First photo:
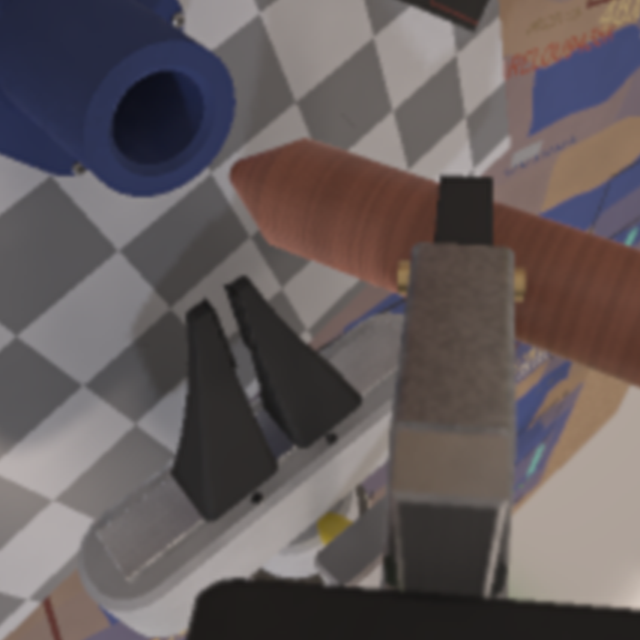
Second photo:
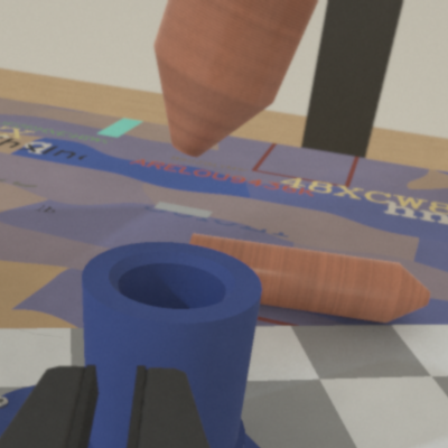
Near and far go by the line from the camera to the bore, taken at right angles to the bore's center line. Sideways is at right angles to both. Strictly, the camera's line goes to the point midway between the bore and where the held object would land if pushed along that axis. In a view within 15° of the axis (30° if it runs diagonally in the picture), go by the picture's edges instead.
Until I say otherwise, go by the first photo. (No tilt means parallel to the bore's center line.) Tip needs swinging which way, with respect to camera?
Away from the camera.
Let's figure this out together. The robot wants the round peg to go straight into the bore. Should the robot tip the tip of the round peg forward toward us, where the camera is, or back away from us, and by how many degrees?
Back away from us, 8 degrees.
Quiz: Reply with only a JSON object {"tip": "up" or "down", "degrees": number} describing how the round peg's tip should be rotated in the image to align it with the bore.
{"tip": "up", "degrees": 16}
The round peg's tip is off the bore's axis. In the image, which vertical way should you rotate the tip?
Up
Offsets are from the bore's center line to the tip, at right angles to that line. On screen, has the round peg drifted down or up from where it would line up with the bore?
Up
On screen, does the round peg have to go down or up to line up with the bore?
Down
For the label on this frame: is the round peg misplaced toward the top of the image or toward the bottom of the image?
Top
